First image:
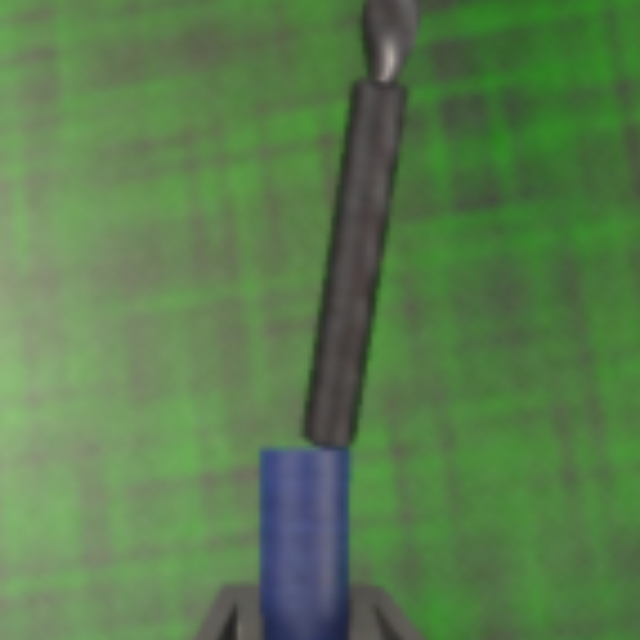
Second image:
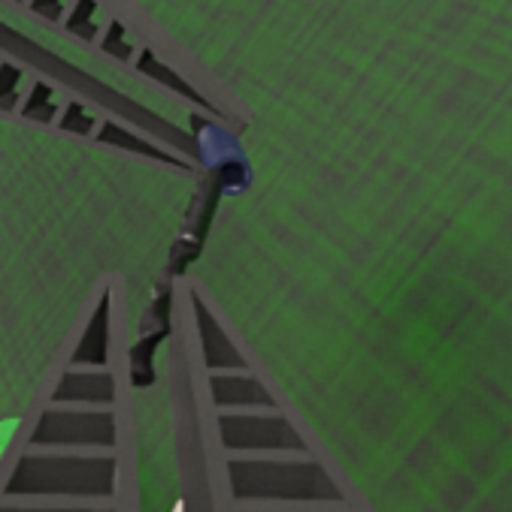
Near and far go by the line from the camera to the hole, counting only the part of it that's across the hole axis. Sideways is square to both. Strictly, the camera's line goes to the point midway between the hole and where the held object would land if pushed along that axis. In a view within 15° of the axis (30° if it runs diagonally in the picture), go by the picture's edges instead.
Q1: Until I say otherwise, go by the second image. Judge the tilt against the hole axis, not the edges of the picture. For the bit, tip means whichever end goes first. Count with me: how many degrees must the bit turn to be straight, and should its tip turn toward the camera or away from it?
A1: 7 degrees, toward the camera.
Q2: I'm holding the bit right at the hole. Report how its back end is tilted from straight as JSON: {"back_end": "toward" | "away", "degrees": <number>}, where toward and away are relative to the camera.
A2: {"back_end": "toward", "degrees": 7}
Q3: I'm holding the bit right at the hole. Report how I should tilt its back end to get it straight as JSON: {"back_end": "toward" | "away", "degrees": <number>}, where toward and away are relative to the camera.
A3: {"back_end": "away", "degrees": 7}
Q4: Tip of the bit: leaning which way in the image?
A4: Right
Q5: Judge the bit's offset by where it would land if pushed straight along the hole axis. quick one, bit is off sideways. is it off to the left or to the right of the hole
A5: to the left
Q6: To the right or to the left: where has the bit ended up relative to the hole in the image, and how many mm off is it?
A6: To the left, 4 mm
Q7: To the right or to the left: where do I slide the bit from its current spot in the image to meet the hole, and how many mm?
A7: To the right, 4 mm
